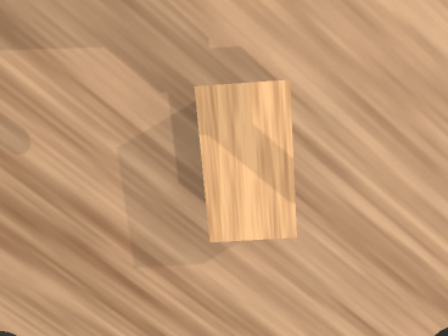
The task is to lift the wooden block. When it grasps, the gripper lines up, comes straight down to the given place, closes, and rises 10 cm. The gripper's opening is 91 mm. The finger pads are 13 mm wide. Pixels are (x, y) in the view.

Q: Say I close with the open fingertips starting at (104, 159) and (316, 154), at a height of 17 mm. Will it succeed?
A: Yes.
